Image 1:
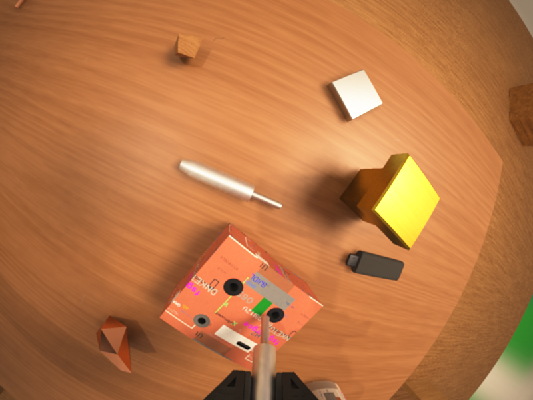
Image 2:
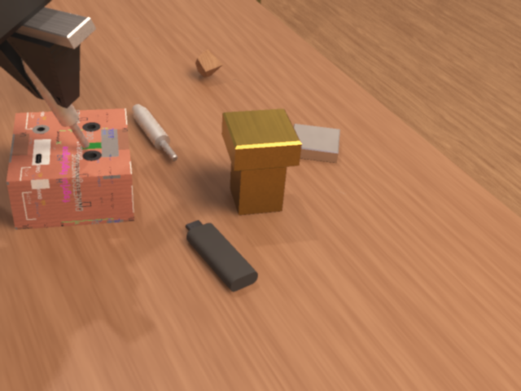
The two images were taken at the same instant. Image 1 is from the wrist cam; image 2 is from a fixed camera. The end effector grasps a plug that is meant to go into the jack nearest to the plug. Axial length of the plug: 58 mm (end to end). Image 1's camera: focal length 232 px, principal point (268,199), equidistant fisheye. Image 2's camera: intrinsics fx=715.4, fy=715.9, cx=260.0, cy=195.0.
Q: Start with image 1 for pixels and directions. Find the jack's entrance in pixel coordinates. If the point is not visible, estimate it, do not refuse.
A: (275,315)
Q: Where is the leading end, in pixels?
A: (265,316)
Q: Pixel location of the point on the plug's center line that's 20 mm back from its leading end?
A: (264,352)
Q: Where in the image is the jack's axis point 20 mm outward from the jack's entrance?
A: (283,339)
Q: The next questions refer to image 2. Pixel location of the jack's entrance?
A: (92,155)
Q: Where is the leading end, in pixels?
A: (86,146)
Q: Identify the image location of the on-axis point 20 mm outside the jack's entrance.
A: (88,121)
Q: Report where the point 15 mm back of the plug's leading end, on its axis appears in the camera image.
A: (72,124)
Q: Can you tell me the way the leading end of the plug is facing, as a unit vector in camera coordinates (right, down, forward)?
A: [0.27, 0.65, 0.71]
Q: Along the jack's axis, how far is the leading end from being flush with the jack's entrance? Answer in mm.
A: 3 mm
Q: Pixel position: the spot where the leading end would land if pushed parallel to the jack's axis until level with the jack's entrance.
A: (86,150)
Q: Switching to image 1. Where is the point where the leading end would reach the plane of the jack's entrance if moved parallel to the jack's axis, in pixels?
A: (264,314)
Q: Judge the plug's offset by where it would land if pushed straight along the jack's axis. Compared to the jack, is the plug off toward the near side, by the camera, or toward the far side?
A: Toward the near side, 3 mm.
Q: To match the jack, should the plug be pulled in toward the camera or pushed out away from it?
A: Pushed out
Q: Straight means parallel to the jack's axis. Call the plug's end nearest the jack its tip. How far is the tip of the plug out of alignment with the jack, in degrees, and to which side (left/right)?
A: 14 degrees, right
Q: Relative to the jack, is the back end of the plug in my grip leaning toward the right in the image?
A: No
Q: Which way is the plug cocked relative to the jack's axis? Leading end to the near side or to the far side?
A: near side
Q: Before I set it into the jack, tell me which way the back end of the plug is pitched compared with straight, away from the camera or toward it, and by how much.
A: Away from the camera by 17°
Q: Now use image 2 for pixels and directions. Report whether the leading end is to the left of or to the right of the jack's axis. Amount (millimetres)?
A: left, 2 mm
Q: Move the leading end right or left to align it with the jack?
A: right
